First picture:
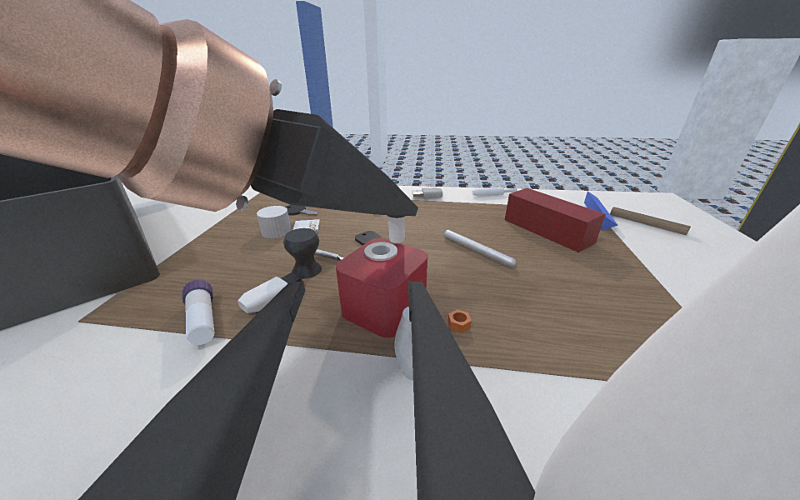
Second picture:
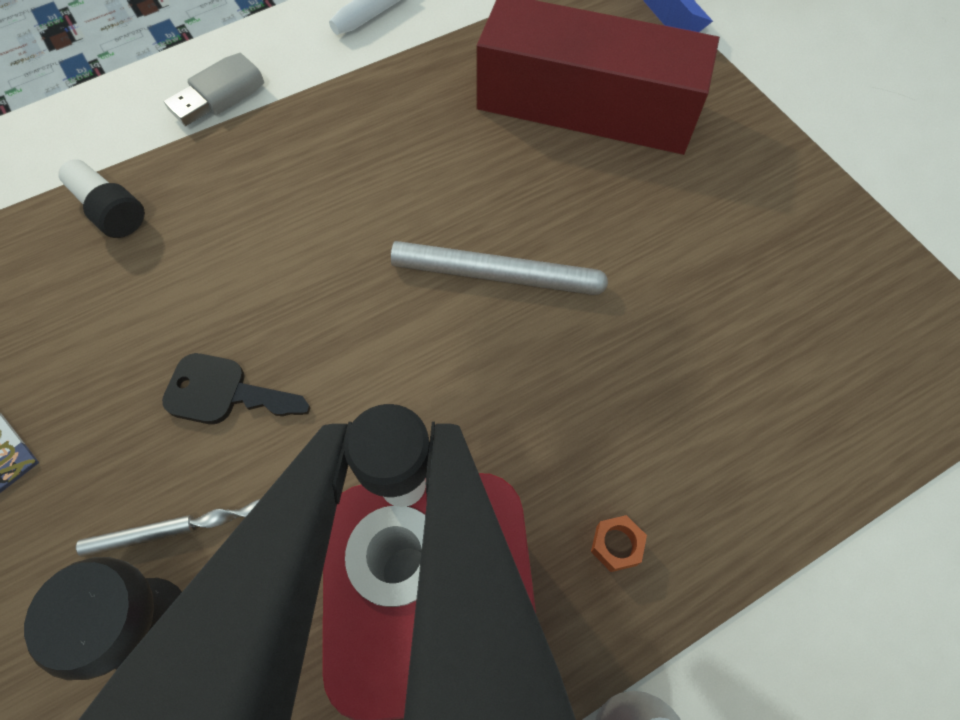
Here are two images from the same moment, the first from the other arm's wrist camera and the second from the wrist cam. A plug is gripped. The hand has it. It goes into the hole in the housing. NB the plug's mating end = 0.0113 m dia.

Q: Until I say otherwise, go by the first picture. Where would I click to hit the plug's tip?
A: x=397, y=239
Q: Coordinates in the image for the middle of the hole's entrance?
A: x=380, y=250
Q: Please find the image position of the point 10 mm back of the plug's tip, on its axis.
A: x=396, y=226
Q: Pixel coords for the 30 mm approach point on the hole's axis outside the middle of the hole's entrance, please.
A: x=379, y=207
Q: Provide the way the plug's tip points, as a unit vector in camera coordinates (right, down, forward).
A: [0.00, 0.86, 0.51]
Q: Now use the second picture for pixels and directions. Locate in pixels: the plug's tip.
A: x=403, y=484
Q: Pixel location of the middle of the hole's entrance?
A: x=394, y=554
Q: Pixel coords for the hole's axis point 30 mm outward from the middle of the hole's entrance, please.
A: x=374, y=526
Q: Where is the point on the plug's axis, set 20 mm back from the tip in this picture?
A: x=392, y=458
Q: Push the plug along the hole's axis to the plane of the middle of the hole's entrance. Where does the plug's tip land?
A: x=403, y=486
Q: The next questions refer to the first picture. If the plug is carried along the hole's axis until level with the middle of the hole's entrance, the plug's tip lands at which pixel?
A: x=397, y=241
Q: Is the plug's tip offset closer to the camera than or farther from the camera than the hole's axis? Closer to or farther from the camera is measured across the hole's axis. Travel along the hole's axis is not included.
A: Farther
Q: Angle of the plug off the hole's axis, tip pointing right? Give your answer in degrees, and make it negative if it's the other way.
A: 0
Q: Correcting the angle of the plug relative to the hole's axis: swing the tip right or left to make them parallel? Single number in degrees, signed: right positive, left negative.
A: 0
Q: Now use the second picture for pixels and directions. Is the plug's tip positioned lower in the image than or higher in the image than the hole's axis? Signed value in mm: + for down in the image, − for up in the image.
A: -15.2
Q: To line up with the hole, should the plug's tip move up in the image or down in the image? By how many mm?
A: 15.2 mm down
